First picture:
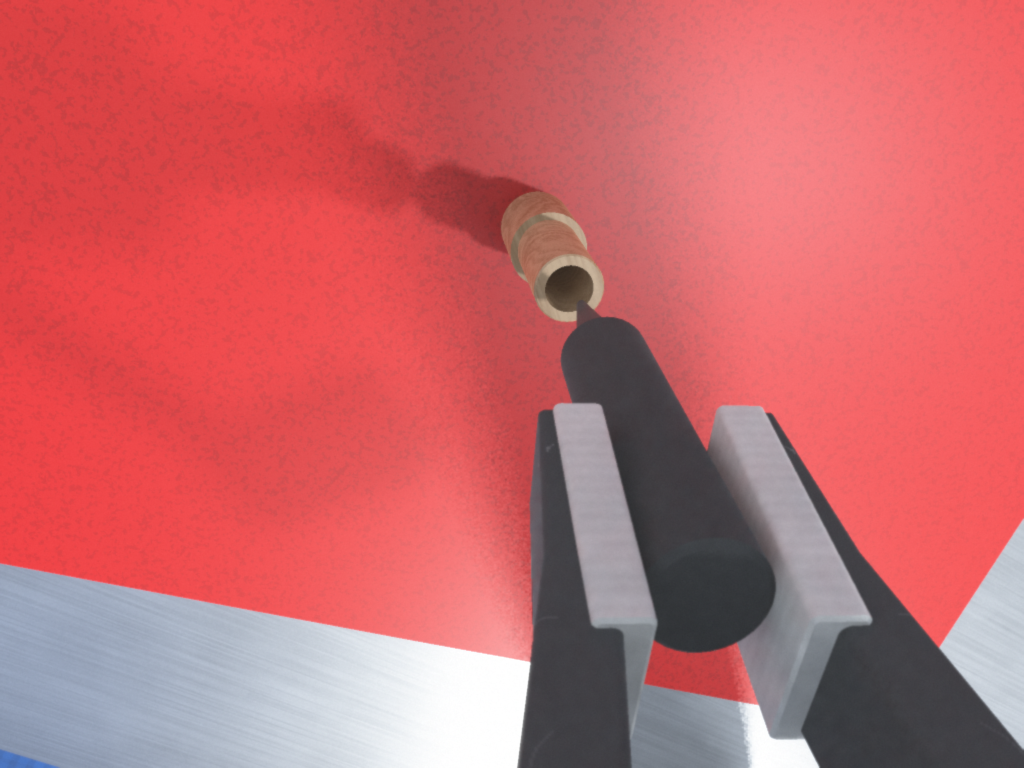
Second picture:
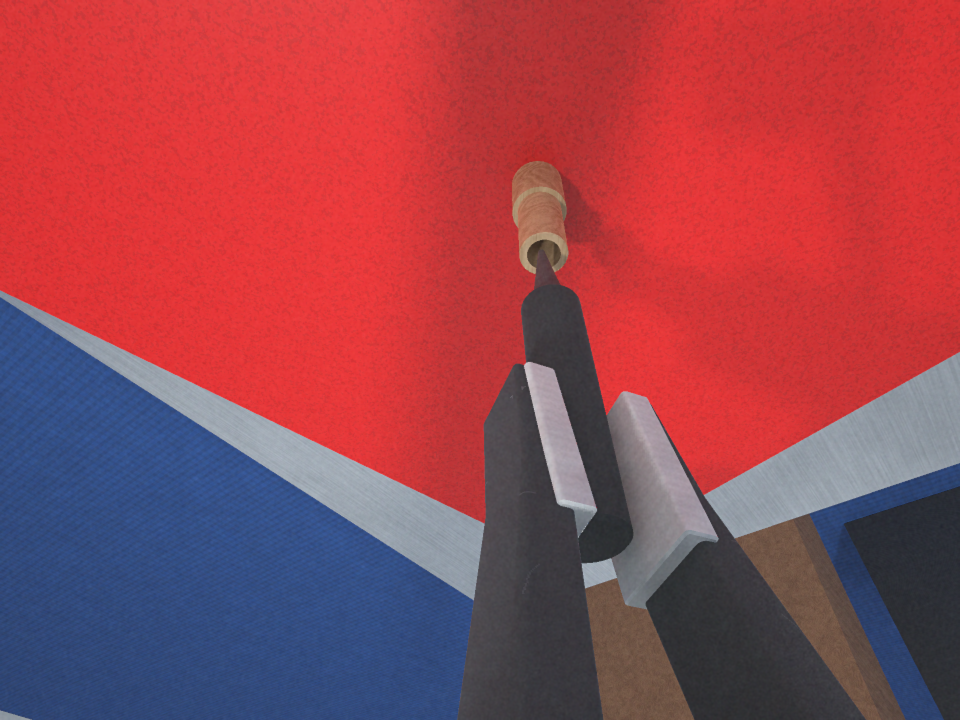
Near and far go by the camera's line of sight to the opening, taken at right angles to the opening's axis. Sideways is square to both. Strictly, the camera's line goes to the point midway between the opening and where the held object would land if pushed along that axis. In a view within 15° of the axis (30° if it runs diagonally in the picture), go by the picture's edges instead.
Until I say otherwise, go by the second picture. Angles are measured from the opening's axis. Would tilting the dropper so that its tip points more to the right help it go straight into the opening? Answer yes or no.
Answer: yes
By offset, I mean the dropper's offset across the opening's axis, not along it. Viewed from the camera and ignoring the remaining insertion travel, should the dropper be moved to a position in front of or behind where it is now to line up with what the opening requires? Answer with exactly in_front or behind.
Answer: behind
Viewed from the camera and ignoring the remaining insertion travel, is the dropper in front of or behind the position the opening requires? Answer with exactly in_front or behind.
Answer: in_front
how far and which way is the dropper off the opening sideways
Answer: 1 mm left
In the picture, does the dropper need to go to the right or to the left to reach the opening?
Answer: It needs to go to the right.
